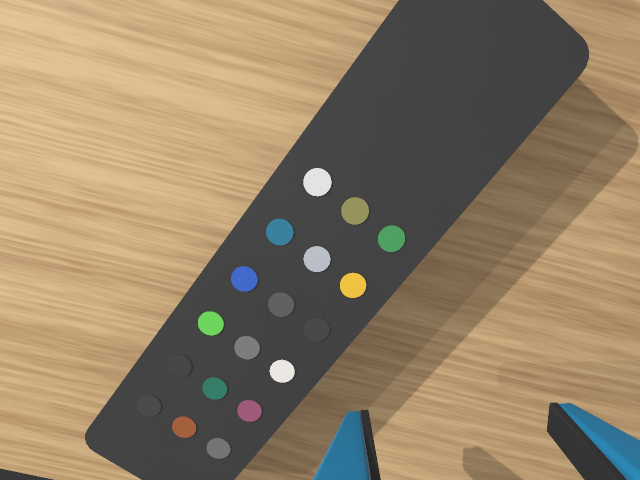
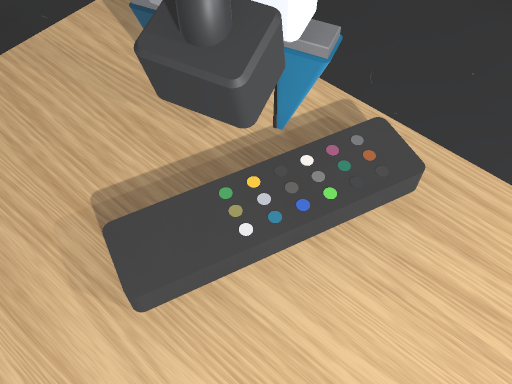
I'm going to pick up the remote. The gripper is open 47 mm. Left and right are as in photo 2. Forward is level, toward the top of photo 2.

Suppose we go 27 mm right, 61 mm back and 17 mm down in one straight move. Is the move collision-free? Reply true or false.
false
